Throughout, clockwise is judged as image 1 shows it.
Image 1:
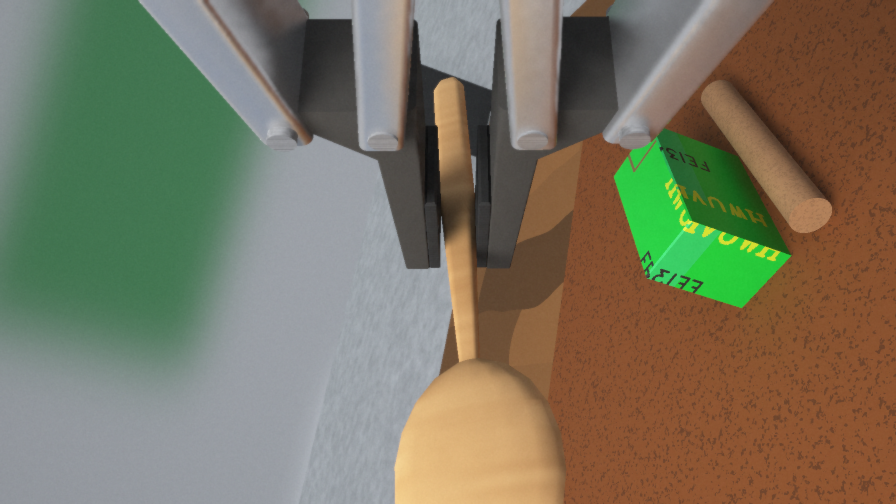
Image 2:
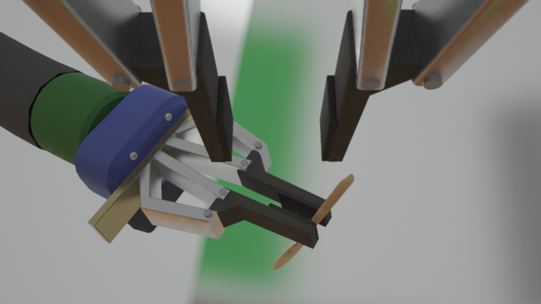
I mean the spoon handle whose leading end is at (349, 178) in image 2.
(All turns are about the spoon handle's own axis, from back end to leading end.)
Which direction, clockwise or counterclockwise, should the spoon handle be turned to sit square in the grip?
Clockwise
